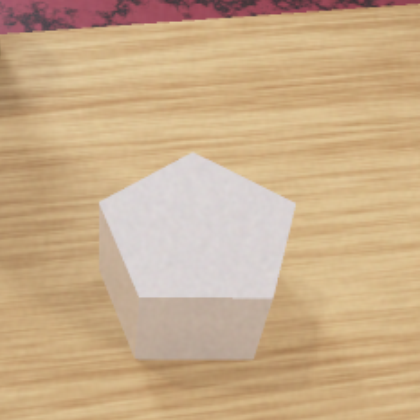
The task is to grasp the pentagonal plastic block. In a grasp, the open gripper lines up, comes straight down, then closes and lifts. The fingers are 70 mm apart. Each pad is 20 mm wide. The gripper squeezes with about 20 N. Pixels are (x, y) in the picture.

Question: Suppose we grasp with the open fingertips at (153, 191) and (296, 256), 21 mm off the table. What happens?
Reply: It's held firmly, and lifts cleanly.
